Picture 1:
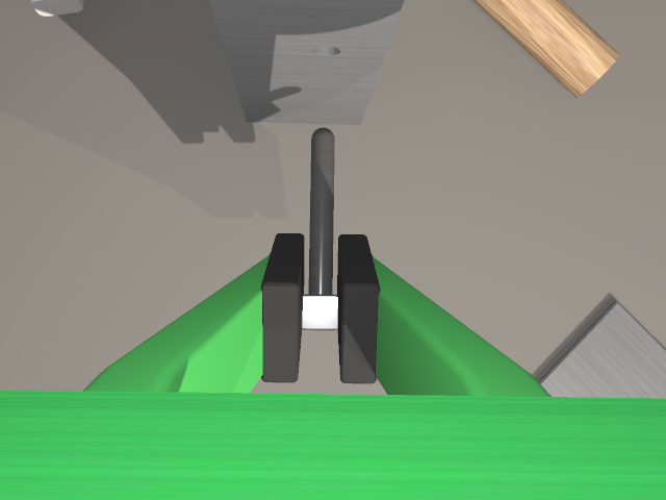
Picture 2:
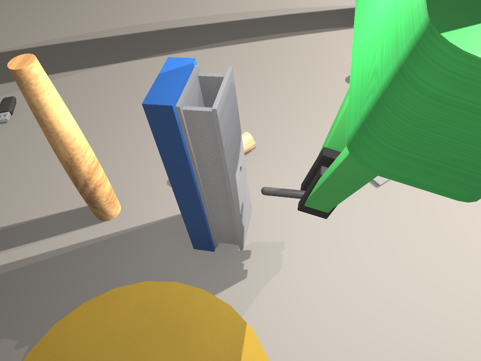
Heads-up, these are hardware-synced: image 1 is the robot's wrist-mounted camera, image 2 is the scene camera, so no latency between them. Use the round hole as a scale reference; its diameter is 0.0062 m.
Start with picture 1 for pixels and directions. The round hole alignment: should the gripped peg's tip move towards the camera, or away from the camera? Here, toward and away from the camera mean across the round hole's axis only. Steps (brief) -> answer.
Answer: Picture 1: tip at (323,128), round hole at (326,51)
Picture 2: tip at (261,190), round hole at (240,170)
Let g be the gap along the axis, d the offset away from picture 1's camera, and s the offset to the right in picture 1
s ≈ -0.5 mm
In picture 1 it looks 18.8 mm out along the axis: 0.94 g + 0.35 d = 18.8
In picture 2 it looks 12.5 mm across the axis (down is positive): 0.63 d - 0.77 s = 12.5
Solving: g = 12.8 mm, d = 19.2 mm
So: Towards
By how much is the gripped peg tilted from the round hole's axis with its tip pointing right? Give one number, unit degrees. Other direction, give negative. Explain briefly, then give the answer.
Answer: Tip at (323,128)
50 mm back along its center line: (319,326)
If it were straight, that would be at (319,326)
The difference has a component of 0.0 px right
At about 4.02 px/mm, that's 0.0 / 4.02 = 0.0 mm
Its rear end leans asin(0.0 / 50) = 0° that way
So: 0
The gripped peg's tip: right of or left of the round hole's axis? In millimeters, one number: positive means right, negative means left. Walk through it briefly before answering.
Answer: Tip at (323,128), round hole at (326,51)
Gap along the axis ≈ 12.9 mm
Pushed straight in, it lands at (324,78)
Its miss has a component of 2.1 px left
Scale that way ≈ 4.14 px/mm
Offset = 2.1 / 4.14 = 0.5 mm
So: -0.5
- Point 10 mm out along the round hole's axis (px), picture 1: (325,94)
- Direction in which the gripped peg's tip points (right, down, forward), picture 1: [0.02, -1.00, 0.07]
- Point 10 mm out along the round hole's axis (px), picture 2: (255,172)
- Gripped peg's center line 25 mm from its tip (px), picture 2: (296,194)
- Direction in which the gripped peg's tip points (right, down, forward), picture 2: [-0.97, -0.09, 0.21]
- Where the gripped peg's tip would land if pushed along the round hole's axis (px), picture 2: (243,188)
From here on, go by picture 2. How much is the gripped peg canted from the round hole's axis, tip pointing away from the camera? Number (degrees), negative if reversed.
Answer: 0
